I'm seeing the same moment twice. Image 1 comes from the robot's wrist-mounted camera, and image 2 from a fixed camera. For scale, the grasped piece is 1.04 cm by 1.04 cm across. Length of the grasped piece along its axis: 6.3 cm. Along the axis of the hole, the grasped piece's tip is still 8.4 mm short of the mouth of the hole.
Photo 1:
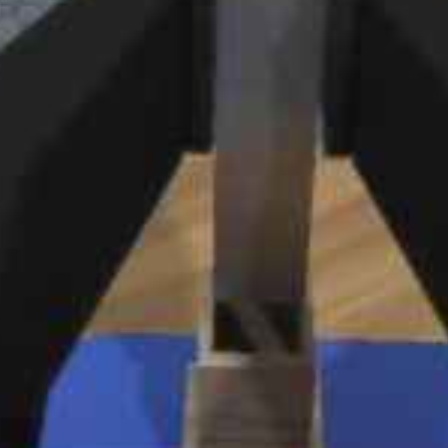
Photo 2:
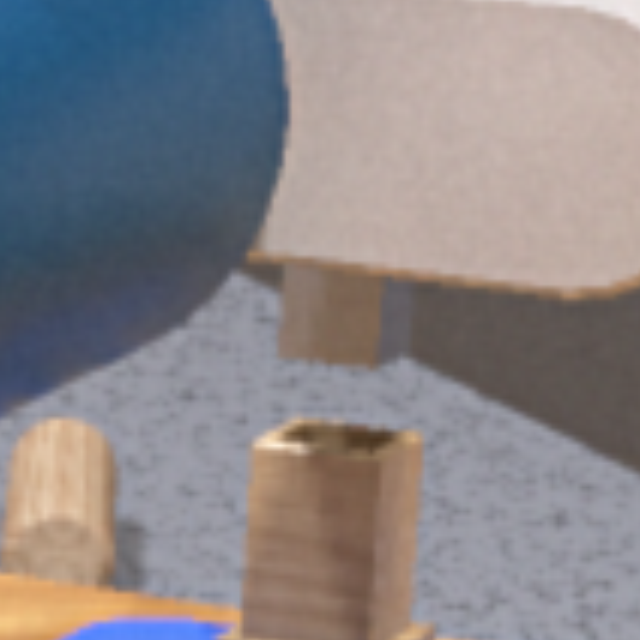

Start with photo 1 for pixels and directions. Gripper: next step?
It's lined up and straight, so guide it straight in.
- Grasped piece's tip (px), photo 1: (258, 265)
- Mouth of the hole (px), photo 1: (257, 315)
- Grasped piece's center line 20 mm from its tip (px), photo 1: (264, 132)
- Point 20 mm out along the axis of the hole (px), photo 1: (262, 191)
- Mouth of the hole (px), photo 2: (338, 436)
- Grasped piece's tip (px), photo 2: (343, 355)
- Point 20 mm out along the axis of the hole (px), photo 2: (351, 242)
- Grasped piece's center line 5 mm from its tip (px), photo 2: (347, 306)
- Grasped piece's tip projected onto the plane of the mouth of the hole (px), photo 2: (338, 436)
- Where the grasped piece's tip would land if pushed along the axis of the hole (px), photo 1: (256, 315)
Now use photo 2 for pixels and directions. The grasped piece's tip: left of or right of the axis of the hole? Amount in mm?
0.0 mm
